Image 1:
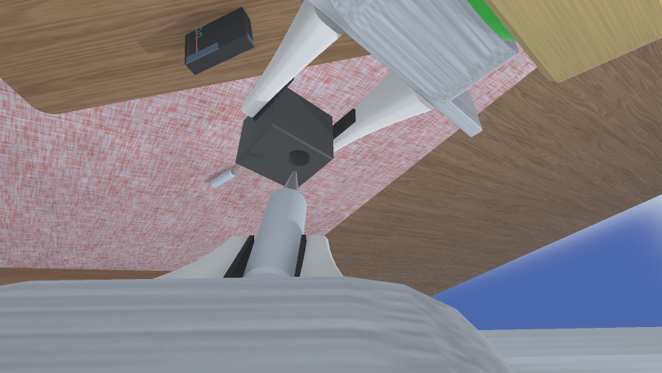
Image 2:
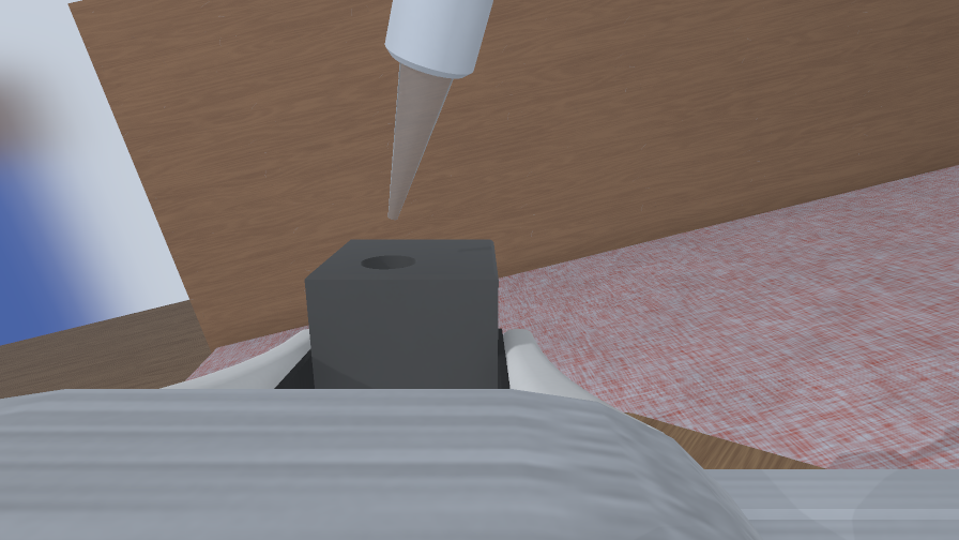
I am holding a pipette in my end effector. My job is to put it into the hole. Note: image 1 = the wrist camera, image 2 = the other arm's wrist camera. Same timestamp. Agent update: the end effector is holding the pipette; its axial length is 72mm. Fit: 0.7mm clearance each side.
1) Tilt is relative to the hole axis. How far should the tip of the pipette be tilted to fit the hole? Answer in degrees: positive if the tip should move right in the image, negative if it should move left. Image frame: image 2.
+13°

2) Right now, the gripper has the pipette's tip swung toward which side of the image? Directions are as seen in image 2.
Left

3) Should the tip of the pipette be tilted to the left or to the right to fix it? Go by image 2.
The tip should be tilted to the right.

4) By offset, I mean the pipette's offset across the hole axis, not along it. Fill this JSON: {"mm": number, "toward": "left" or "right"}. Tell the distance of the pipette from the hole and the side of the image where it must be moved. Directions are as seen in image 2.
{"mm": 1, "toward": "left"}

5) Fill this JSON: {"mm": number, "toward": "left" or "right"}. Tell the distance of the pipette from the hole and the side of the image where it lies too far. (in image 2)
{"mm": 1, "toward": "right"}

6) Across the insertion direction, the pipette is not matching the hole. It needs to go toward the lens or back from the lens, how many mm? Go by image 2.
Toward the lens, 1 mm.

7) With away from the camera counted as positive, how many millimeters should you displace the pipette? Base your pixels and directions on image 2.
-1 mm

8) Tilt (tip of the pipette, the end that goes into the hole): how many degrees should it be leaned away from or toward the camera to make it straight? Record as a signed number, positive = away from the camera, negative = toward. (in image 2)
-22°
